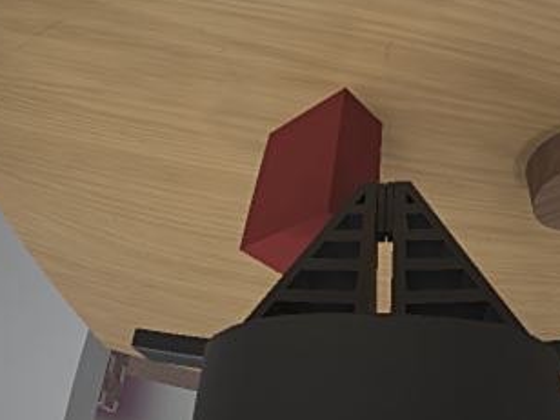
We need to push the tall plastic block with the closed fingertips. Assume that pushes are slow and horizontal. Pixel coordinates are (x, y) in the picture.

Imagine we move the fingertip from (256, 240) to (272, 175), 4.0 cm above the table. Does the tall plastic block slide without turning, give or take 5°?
No
